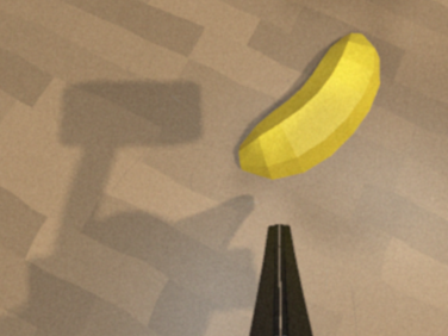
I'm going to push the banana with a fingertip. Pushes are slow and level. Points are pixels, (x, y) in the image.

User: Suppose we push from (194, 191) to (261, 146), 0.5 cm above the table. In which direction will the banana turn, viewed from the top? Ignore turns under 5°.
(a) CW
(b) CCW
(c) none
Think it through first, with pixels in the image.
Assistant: In the image, it goes mostly right.
The center of mass is at (321, 107).
The push's line passes through the center of mass.
Pushing right, through the center of mass, slides it with almost no turn.
Answer: c
